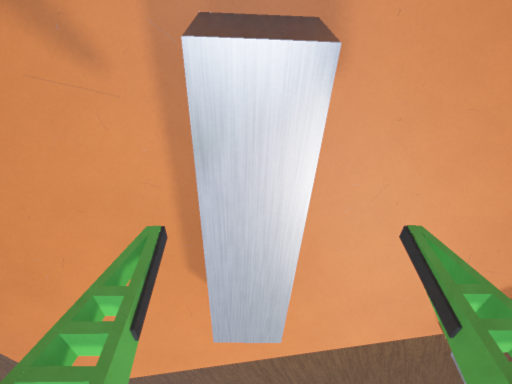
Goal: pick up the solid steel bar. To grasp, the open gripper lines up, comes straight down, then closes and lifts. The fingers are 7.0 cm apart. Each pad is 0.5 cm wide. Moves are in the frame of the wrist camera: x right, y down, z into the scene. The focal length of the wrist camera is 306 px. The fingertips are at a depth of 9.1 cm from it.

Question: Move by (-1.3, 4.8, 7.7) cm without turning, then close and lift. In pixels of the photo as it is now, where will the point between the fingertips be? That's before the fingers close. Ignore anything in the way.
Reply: (247, 300)

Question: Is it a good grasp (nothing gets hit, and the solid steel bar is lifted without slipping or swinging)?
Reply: No.

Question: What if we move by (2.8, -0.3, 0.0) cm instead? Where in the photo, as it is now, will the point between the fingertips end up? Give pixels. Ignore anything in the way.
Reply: (379, 220)

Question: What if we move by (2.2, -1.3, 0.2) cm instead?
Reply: (356, 188)

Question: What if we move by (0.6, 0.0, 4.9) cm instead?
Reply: (287, 218)

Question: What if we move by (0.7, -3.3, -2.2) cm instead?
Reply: (323, 98)

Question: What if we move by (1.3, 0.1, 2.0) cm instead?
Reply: (315, 227)

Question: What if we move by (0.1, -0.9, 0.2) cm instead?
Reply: (286, 199)

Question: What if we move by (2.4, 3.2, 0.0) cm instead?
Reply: (366, 337)
